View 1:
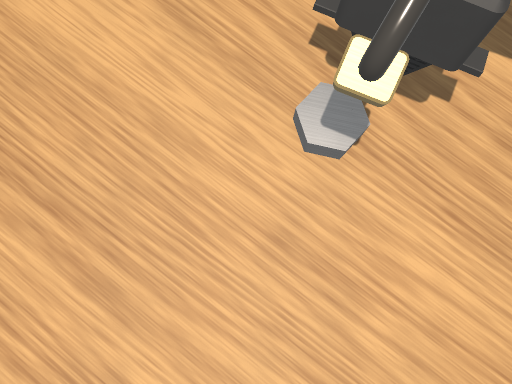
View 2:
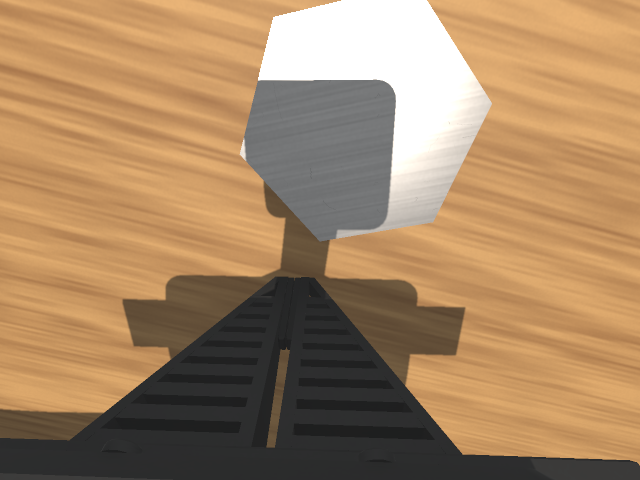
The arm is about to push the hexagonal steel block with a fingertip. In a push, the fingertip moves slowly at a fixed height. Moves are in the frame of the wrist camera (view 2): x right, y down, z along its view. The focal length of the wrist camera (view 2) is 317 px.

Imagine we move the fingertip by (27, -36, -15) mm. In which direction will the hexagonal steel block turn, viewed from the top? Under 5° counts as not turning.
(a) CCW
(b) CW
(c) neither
a

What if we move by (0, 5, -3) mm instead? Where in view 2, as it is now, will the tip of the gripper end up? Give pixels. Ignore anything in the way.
(294, 300)

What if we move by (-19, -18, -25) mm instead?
(208, 220)
